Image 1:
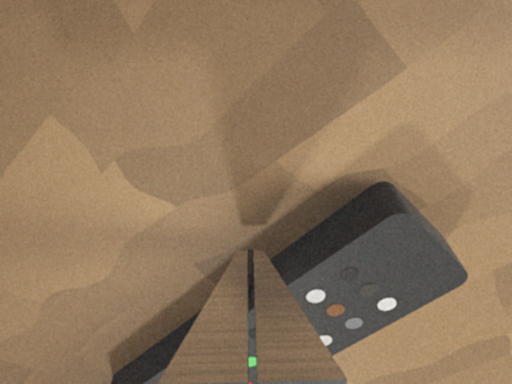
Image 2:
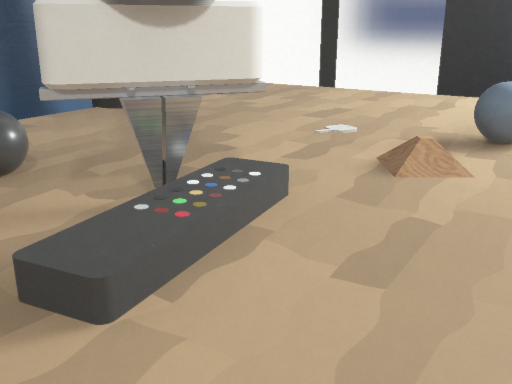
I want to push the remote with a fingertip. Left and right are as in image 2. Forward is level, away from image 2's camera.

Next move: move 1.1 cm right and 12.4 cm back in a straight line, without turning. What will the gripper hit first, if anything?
The remote
